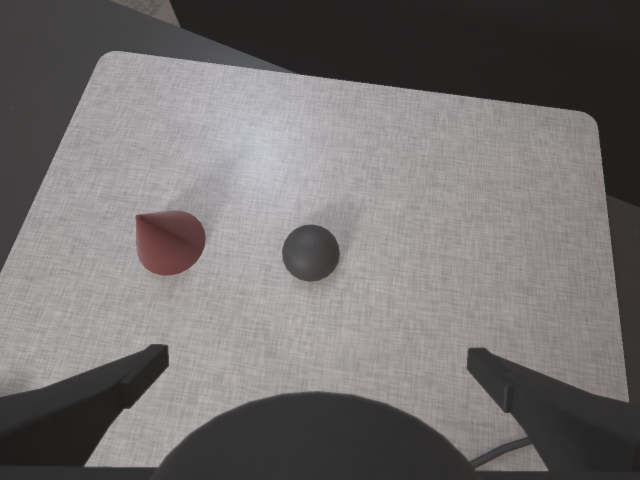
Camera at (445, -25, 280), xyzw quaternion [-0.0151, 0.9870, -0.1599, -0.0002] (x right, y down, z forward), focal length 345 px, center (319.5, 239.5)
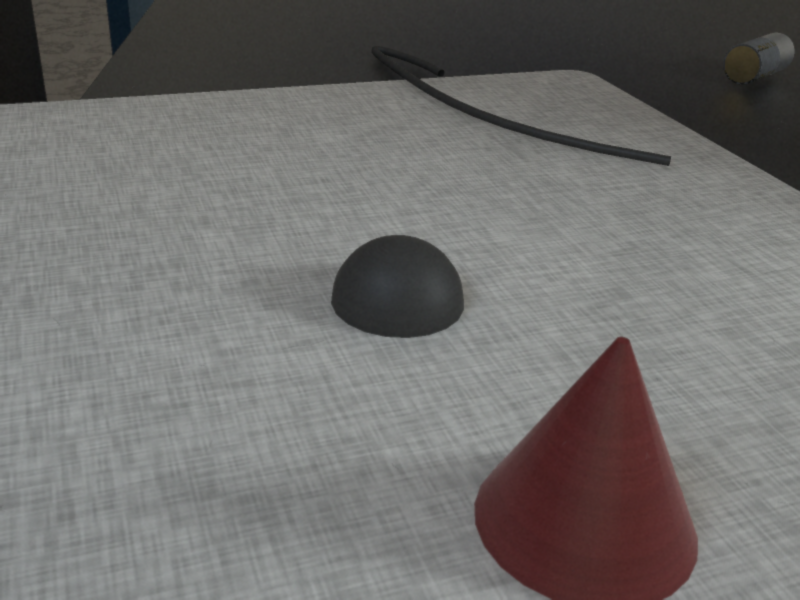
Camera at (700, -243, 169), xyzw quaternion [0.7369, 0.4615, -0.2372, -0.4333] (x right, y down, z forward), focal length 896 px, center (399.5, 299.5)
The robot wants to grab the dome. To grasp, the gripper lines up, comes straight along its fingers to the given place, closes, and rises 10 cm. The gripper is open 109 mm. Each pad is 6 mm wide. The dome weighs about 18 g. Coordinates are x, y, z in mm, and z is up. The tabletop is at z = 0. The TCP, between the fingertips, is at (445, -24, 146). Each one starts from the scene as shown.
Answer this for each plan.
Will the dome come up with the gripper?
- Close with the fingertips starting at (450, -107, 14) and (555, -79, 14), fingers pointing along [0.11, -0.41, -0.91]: No
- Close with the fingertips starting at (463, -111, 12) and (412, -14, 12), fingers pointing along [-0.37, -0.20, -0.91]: No
